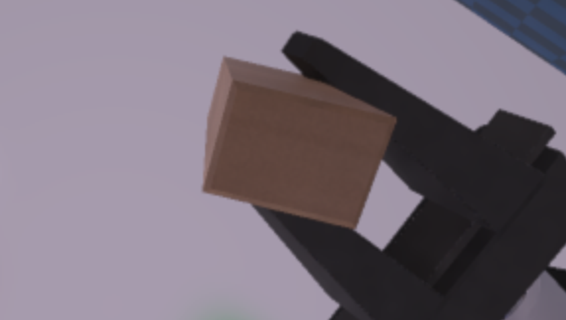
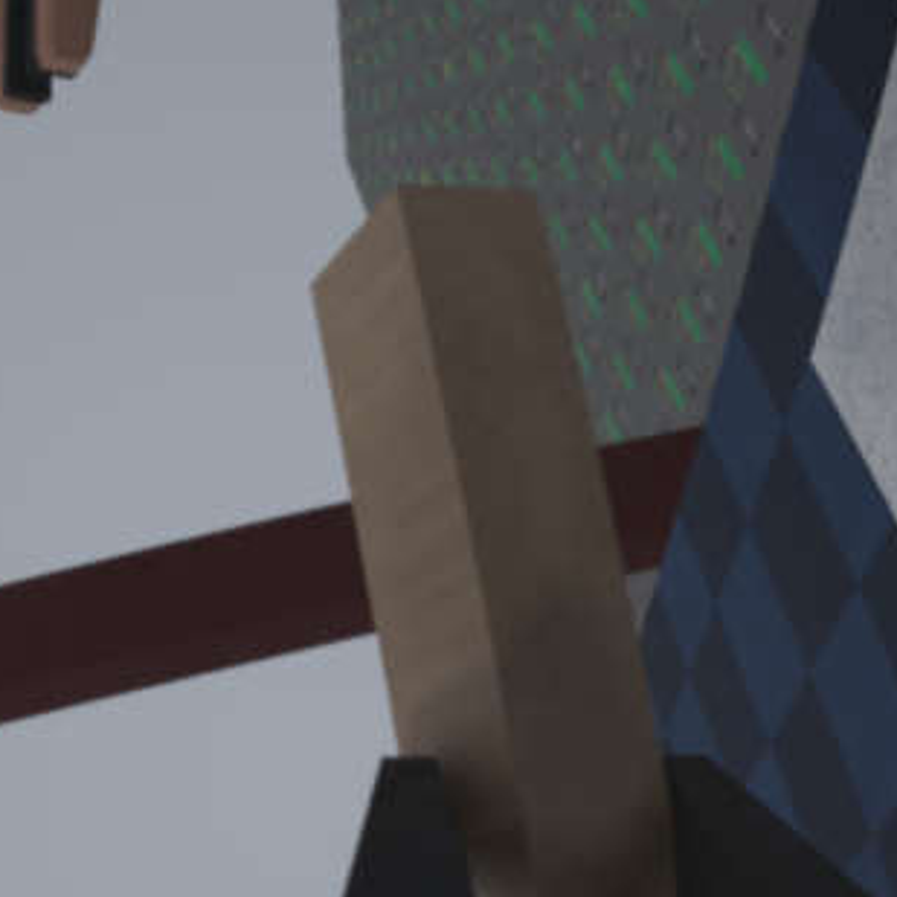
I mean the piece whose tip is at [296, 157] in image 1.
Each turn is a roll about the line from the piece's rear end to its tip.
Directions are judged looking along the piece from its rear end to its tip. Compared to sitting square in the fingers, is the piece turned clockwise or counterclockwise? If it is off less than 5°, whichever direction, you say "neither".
Clockwise
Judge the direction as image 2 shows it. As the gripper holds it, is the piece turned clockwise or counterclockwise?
Clockwise
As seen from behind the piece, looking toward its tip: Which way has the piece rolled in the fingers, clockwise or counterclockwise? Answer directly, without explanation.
Clockwise
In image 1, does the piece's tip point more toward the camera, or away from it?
Toward
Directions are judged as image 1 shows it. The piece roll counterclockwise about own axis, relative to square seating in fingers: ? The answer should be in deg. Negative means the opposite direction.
20
